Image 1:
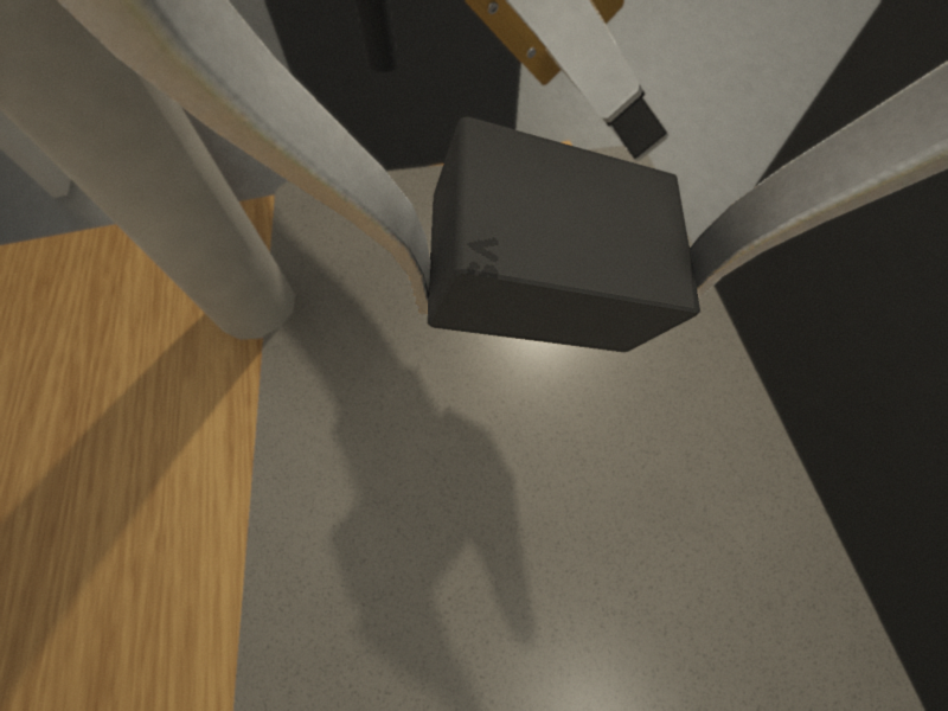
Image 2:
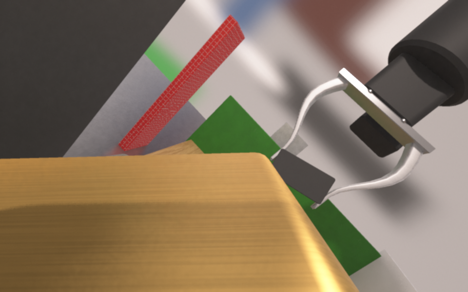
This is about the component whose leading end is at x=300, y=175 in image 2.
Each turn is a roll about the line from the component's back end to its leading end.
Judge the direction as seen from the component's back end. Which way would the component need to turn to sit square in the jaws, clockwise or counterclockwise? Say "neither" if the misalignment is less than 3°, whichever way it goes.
counterclockwise
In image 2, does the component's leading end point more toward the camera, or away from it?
toward
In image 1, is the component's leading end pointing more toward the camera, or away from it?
away
